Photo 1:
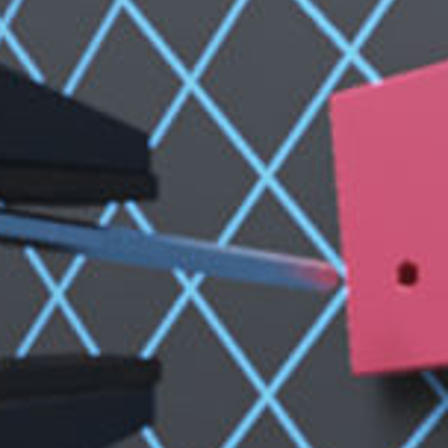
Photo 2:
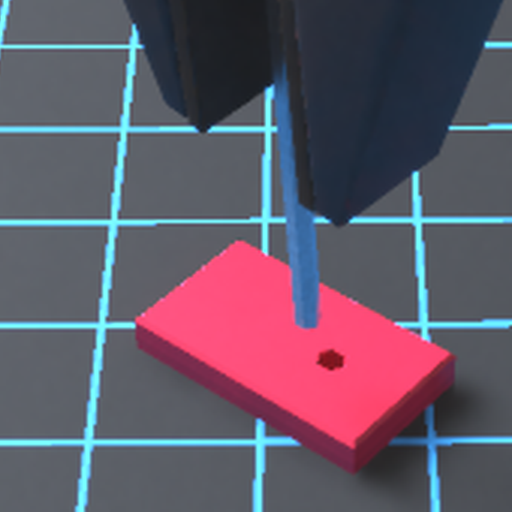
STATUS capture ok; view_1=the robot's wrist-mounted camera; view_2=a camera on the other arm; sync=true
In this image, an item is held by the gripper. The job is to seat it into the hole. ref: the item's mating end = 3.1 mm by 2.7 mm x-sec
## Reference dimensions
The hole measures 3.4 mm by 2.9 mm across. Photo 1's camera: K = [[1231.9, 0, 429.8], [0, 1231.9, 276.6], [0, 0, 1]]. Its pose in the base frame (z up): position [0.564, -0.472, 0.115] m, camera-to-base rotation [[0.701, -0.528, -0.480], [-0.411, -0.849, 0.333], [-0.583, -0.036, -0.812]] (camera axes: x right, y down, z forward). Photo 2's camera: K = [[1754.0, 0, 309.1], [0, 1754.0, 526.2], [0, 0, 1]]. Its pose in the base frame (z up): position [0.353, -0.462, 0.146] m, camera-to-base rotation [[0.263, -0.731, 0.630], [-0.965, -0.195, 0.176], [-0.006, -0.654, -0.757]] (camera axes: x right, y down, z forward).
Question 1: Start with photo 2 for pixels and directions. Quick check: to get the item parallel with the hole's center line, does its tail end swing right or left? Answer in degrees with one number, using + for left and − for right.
-3.2

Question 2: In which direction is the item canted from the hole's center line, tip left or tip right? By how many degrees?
3.2 degrees right

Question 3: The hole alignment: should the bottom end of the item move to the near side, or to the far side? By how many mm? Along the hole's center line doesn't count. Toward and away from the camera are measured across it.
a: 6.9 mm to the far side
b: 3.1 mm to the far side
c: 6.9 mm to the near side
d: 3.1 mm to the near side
b

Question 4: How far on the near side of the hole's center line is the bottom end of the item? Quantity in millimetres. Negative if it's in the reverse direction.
+3.1

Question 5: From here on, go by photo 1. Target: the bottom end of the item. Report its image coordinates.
[328, 277]

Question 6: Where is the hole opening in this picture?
[406, 276]

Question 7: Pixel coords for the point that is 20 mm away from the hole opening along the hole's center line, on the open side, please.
[285, 268]

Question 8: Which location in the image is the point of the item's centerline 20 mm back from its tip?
[189, 255]

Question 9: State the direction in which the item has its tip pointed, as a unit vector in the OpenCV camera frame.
[0.59, 0.10, 0.80]

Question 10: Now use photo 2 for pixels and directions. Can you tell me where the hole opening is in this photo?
[332, 359]

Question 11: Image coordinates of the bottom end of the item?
[308, 322]

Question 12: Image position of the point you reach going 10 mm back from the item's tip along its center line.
[302, 250]

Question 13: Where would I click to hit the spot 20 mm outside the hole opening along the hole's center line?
[332, 223]

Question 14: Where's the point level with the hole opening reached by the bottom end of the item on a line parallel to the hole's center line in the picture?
[308, 378]

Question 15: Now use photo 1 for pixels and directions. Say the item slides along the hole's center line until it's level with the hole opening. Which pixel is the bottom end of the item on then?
[377, 280]
